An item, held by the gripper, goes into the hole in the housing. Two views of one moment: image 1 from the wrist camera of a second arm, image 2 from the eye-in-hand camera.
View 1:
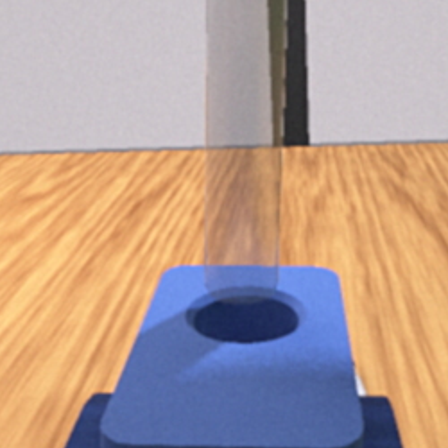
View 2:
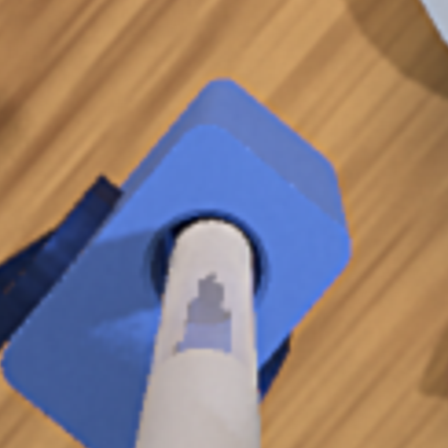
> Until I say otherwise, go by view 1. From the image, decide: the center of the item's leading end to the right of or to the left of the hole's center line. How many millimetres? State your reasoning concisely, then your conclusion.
Tip at [241, 289], hole at [246, 312]
Gap along the axis ≈ 1.8 mm
Pushed straight in, it lands at [241, 304]
Its miss has a component of 5.0 px left
Scale that way ≈ 9.3 px/mm
Offset = 5.0 / 9.3 = 0.5 mm
Answer: left, 0.5 mm
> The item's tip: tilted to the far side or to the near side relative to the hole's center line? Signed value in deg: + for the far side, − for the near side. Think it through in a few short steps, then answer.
Tip at [241, 289]
20 mm back along its center line: [244, 107]
If it were straight, that would be at [239, 107]
The difference has a component of 0.6 px to the far side
At about 1.83 px/mm, that's 0.6 / 1.83 = 0.3 mm
Its rear end leans asin(0.3 / 20) = 1° that way, so its tip points to the near side
Answer: -1
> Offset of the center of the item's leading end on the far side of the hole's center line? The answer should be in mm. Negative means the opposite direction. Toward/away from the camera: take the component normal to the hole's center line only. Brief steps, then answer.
View 1: tip at [241, 289], hole at [246, 312]
View 2: tip at [211, 258], hole at [205, 272]
Let g be the gap along the axis, d the offset away from view 1's camera, and s the offset to the right in view 1
s ≈ -0.5 mm
In view 1 it looks 2.4 mm out along the axis: 0.89 g + 0.46 d = 2.4
In view 2 it looks -1.4 mm out along the axis: 0.25 g - 0.88 d + 0.41 s = -1.4
Solving: g = 1.7 mm, d = 1.9 mm
Answer: 1.9
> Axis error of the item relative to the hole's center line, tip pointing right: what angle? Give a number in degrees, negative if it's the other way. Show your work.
Tip at [241, 289]
20 mm back along its center line: [244, 107]
If it were straight, that would be at [239, 107]
The difference has a component of 4.9 px right
At about 9.79 px/mm, that's 4.9 / 9.79 = 0.5 mm
Its rear end leans asin(0.5 / 20) = 1° that way, so its tip points left
Answer: -1
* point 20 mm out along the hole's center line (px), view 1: [245, 128]
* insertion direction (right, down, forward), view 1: [0.00, 0.97, 0.22]
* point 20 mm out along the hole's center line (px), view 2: [194, 330]
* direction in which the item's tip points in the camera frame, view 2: [-0.04, -0.05, 1.00]
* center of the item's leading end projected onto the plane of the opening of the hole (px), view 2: [212, 254]
